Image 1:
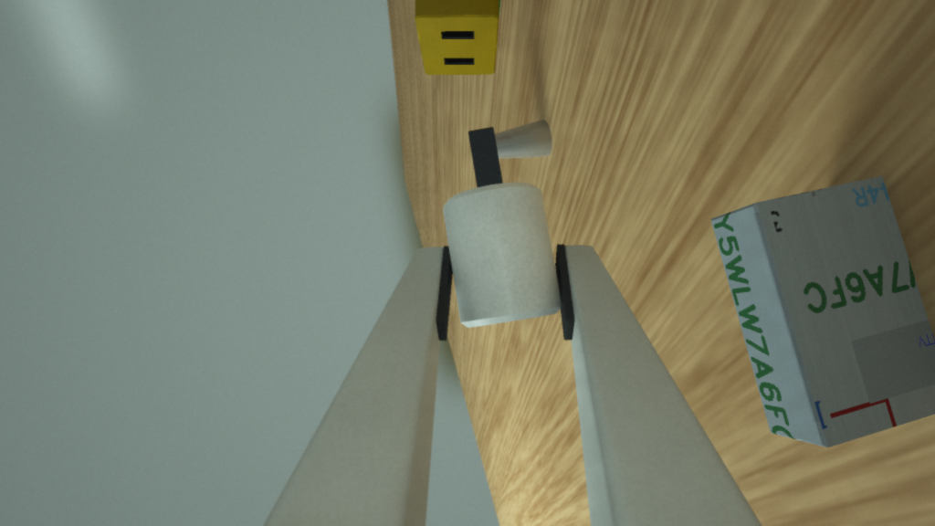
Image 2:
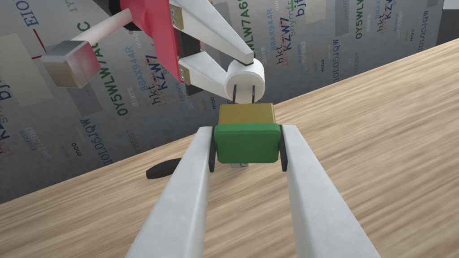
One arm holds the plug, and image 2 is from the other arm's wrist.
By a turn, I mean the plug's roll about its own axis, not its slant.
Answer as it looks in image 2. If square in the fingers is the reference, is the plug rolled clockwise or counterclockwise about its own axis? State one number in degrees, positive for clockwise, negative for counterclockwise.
0

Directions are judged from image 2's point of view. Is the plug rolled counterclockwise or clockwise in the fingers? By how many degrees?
0 degrees
